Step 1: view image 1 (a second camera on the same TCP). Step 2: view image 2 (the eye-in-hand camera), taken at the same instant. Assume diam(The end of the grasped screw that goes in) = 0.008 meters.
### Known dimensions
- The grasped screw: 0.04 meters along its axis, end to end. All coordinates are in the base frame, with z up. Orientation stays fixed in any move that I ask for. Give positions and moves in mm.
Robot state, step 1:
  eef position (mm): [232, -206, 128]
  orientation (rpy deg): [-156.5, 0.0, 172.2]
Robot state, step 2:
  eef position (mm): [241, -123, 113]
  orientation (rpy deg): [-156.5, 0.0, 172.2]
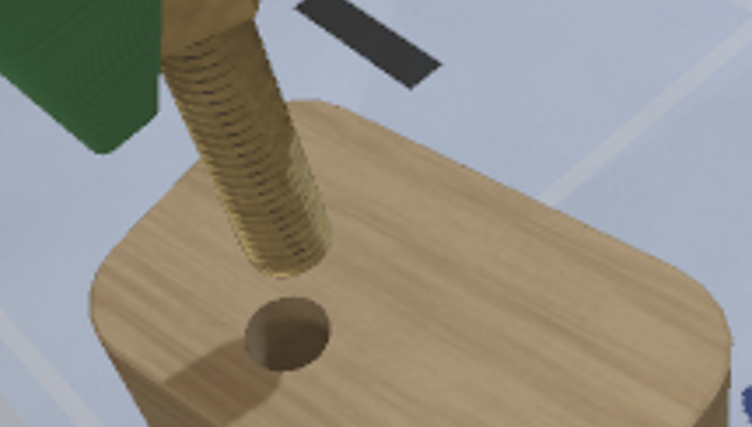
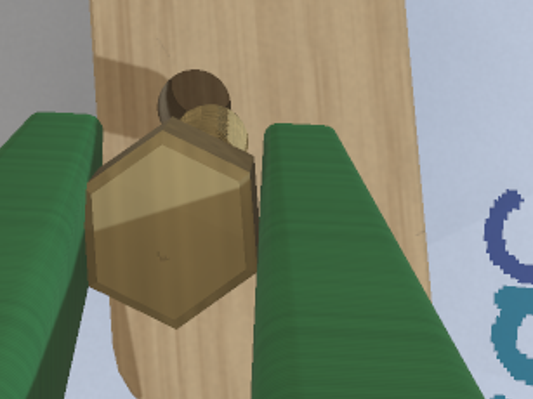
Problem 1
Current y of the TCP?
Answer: -123
